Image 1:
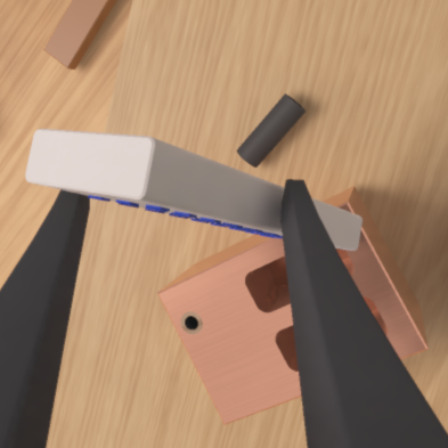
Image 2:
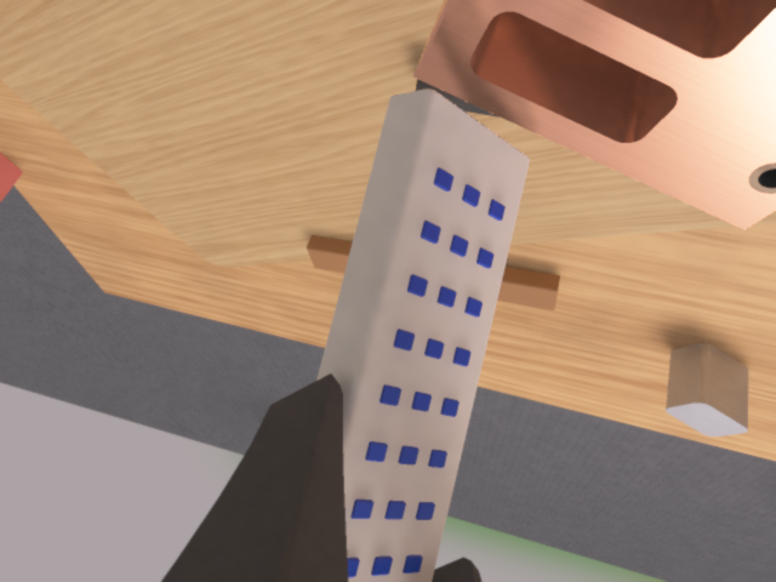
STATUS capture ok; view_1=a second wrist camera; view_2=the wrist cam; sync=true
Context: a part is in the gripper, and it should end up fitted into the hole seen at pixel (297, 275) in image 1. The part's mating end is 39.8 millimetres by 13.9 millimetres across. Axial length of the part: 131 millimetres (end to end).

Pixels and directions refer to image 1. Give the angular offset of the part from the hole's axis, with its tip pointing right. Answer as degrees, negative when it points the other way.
18
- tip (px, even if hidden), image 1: (312, 226)
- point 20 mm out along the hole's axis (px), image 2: (556, 145)
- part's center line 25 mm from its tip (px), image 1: (284, 218)
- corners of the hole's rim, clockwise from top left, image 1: (240, 276), (335, 231), (358, 274), (261, 316)
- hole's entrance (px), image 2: (571, 81)
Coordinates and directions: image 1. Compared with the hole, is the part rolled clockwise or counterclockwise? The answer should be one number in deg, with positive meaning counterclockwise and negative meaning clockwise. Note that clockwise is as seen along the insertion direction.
-34
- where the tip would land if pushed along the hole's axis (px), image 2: (473, 100)
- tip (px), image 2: (464, 128)
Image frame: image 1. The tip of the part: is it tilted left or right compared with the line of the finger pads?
right
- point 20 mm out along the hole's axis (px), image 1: (291, 287)
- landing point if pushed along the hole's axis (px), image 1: (314, 222)
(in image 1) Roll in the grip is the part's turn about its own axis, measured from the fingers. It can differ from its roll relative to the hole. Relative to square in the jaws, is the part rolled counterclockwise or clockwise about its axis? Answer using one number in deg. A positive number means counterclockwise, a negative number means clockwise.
-10
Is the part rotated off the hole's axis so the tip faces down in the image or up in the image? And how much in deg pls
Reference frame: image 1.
15 degrees down
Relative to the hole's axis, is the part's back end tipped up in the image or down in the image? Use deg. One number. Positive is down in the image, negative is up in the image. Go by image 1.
-15
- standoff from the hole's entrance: 9.9 mm
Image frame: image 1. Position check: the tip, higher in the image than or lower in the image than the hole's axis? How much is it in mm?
23.2 mm higher
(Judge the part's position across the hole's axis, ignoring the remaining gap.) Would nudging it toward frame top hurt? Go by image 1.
Yes
